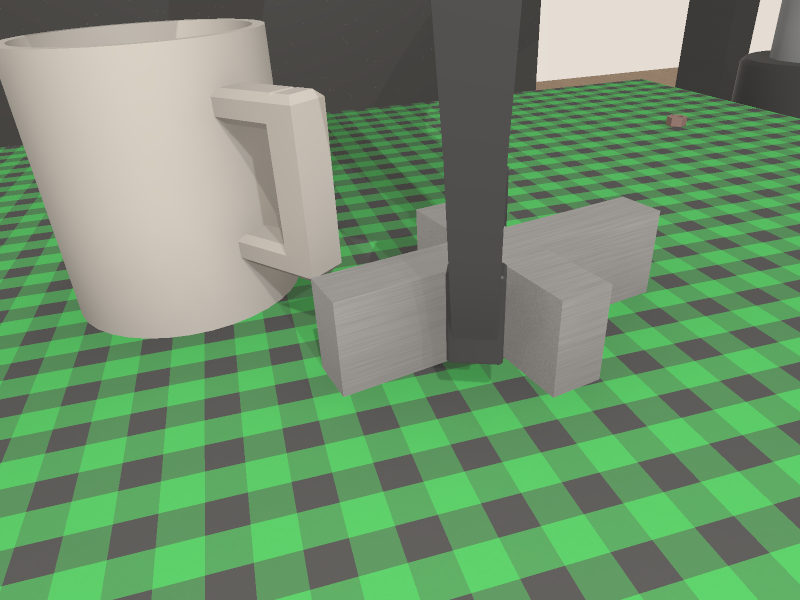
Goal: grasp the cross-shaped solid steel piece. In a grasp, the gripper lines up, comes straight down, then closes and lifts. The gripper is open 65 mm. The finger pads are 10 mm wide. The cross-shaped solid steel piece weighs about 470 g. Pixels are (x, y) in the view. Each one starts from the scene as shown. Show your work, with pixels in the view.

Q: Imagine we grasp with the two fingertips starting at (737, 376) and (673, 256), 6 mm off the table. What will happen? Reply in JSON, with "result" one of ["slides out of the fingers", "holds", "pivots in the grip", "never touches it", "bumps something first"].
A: Way in: clear.
Between the pads: nothing. They close 5 mm to the side of it.
Answer: {"result": "never touches it"}

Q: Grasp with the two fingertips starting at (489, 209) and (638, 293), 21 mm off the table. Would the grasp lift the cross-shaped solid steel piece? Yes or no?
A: Way in: clear.
The fingers overlap it by 5 mm from their tips.
Width at the pads: 14 mm
Once gripped, the pads press on it head-on.
Weight: about 470 g
Center of mass: (498, 285), 18 mm horizontally from the middle of where it's gripped
The pads can hold that.
Answer: Yes
